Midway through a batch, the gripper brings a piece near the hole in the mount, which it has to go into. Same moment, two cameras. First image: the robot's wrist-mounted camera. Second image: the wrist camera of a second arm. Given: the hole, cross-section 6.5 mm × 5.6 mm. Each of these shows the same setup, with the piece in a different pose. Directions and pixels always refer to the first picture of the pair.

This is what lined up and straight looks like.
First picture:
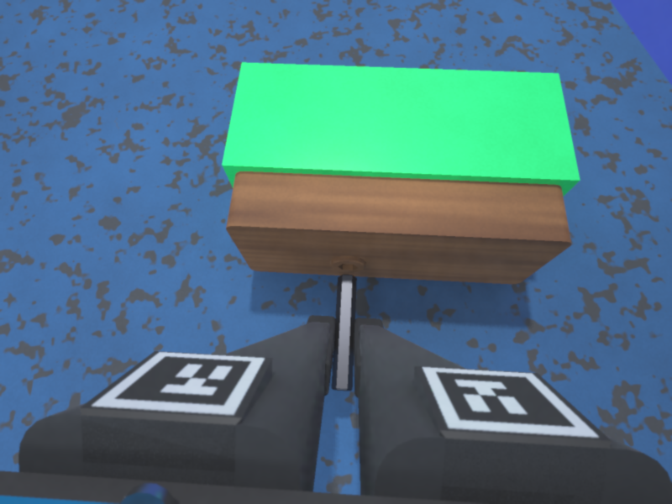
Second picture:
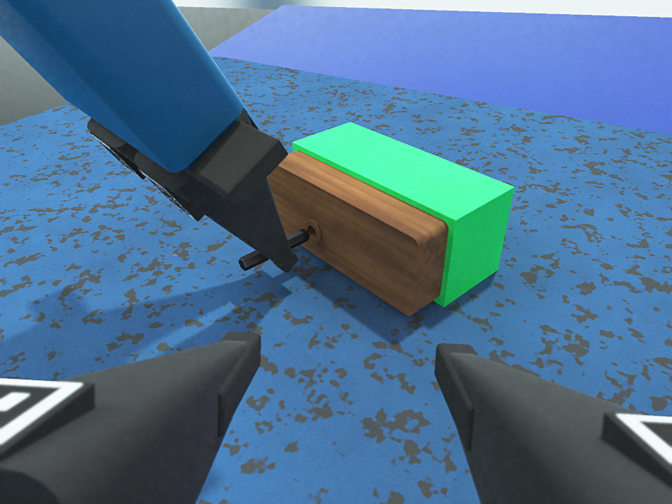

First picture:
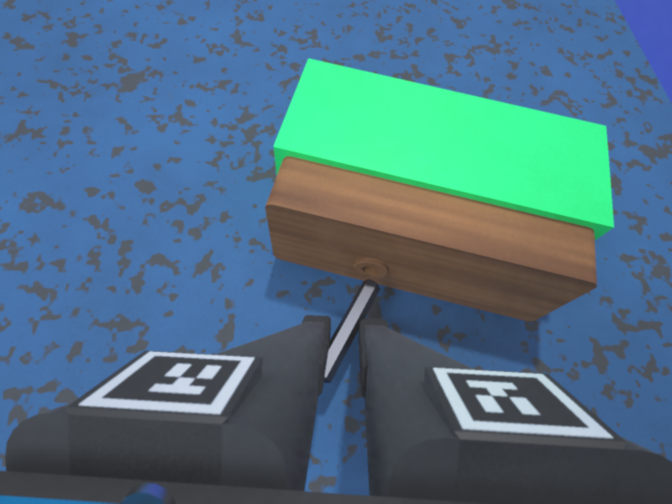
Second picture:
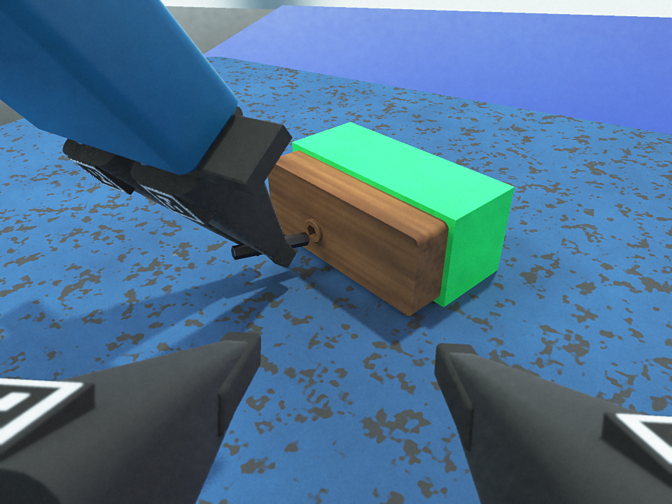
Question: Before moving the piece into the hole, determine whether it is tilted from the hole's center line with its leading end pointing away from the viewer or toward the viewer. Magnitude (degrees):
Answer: Away, 6 degrees
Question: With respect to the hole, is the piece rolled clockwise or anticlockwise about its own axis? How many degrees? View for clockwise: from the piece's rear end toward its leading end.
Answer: Anticlockwise, 4 degrees
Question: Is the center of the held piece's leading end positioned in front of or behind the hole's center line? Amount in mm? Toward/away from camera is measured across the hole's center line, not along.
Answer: Behind, 1.3 mm
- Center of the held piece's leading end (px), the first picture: [372, 284]
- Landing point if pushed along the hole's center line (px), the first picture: [374, 273]
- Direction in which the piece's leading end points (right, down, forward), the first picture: [0.47, -0.74, 0.48]

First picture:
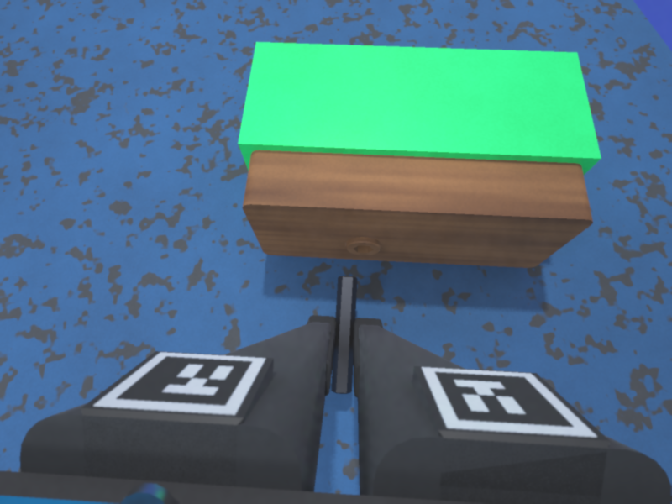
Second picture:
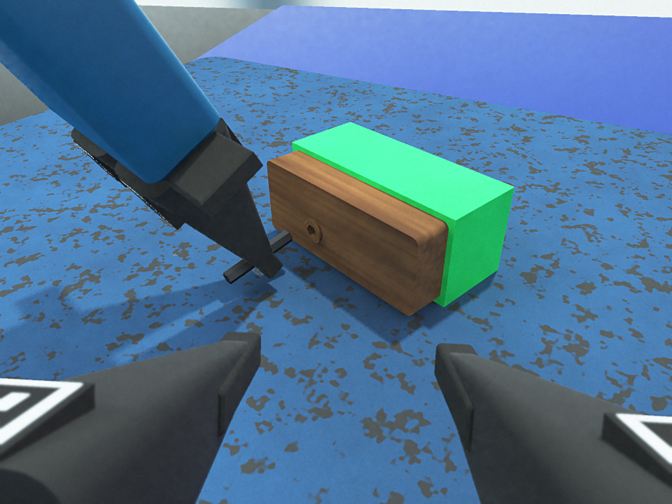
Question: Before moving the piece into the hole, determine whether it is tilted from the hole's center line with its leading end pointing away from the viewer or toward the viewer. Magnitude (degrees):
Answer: Toward, 12 degrees
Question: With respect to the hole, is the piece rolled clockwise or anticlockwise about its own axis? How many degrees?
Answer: 0 degrees
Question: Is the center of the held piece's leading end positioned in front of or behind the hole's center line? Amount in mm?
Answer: In front, 0.2 mm
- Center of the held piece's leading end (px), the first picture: [347, 276]
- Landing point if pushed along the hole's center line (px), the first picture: [349, 248]
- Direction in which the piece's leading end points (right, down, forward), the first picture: [0.06, -0.98, 0.17]

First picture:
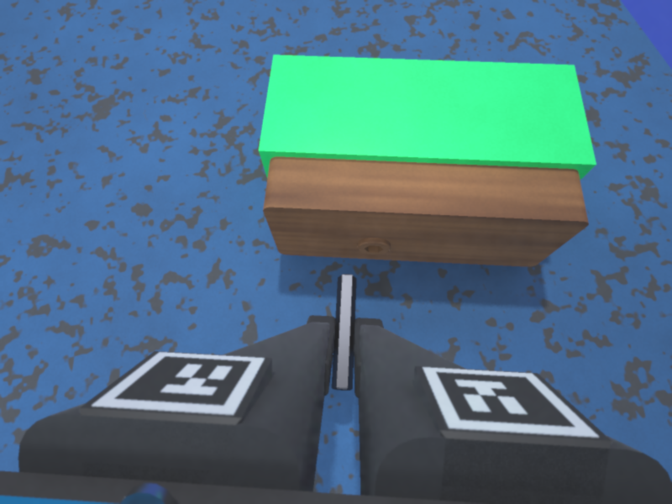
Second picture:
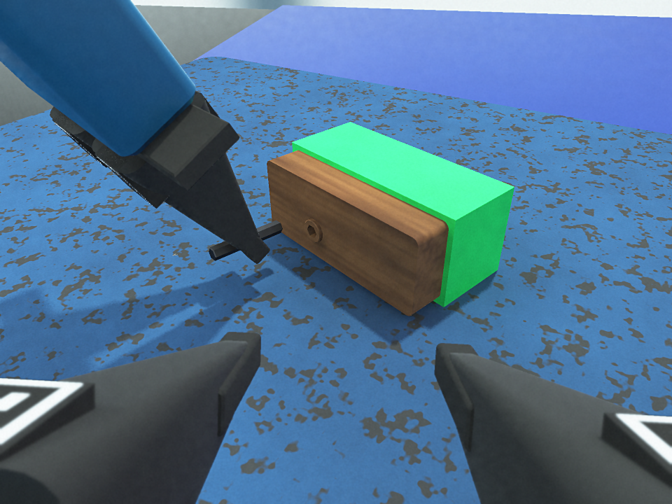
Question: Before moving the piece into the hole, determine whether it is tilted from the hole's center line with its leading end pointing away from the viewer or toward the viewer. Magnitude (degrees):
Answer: Away, 2 degrees
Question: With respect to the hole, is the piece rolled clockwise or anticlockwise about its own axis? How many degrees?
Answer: 0 degrees
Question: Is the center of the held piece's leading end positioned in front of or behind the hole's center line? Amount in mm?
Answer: In front, 4.1 mm
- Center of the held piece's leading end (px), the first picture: [347, 276]
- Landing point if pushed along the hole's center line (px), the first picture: [348, 243]
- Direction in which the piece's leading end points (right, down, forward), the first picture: [0.06, -0.91, 0.40]

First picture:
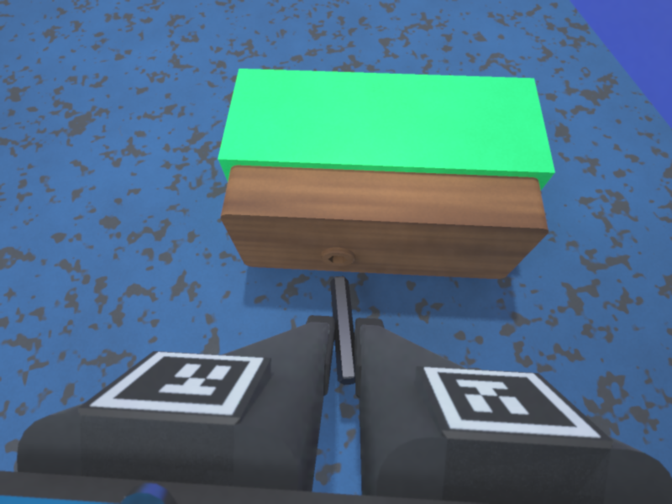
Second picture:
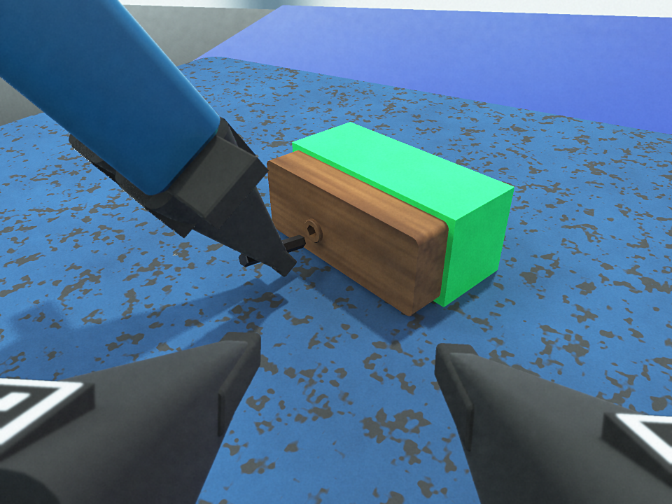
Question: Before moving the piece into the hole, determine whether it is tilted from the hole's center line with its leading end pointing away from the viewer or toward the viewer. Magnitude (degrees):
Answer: Away, 14 degrees
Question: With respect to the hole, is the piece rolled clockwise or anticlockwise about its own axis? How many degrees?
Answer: 0 degrees
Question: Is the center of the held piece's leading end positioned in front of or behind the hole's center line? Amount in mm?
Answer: Behind, 1.7 mm
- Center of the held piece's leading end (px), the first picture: [339, 280]
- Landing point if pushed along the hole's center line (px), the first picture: [340, 261]
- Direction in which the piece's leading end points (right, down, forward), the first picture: [-0.07, -0.77, 0.63]

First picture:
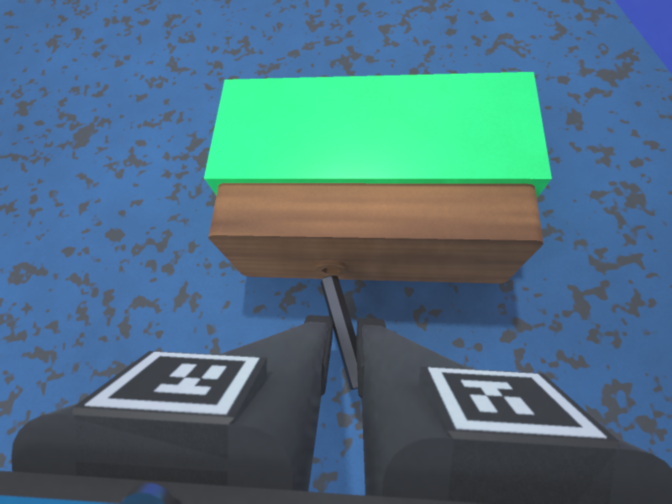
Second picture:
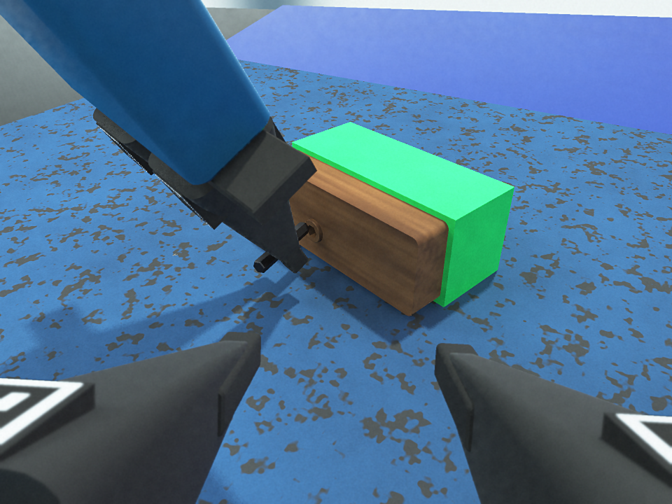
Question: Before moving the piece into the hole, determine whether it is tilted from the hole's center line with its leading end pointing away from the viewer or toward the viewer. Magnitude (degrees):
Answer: Away, 2 degrees
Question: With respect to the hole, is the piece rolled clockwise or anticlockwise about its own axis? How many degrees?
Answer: Anticlockwise, 11 degrees
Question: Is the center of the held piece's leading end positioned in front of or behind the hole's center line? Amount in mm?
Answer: In front, 4.0 mm
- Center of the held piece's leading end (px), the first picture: [328, 278]
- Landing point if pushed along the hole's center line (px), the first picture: [329, 266]
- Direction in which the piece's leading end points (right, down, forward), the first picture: [-0.27, -0.88, 0.39]
